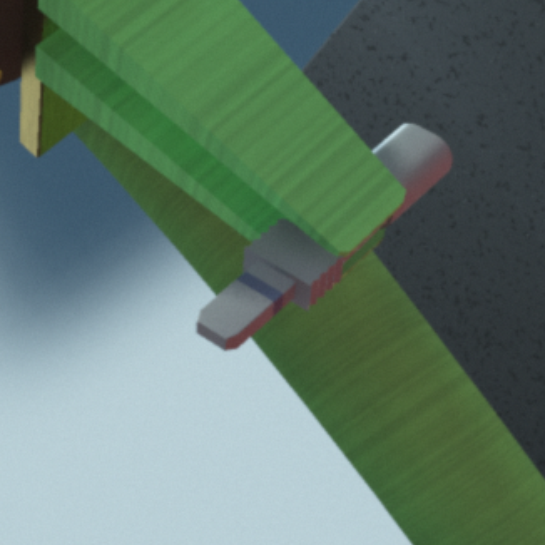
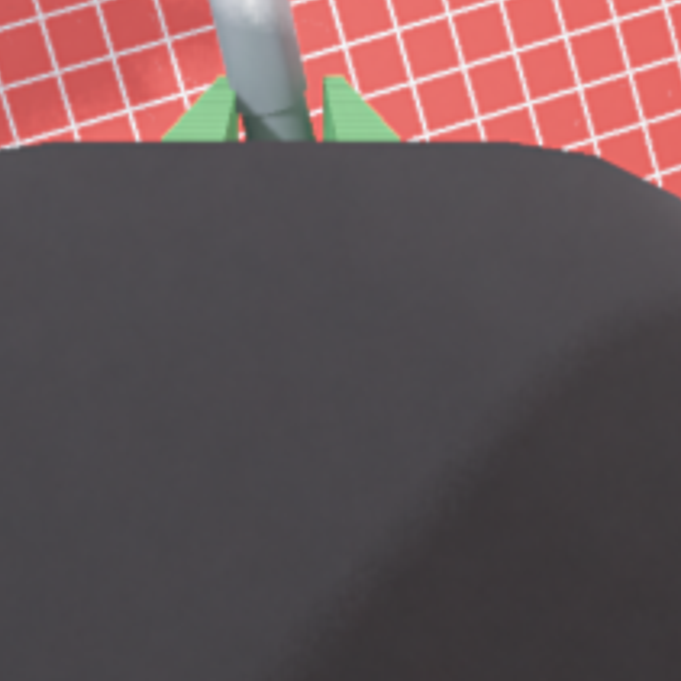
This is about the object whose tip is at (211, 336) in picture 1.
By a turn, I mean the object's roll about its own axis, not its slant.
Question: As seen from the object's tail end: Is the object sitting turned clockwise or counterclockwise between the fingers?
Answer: clockwise

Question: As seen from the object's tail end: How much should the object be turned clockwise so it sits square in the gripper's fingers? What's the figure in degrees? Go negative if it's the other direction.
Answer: -17.9

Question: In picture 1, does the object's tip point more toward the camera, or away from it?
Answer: toward

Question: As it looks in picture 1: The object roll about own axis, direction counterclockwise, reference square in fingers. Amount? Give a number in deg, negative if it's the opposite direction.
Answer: 17.9
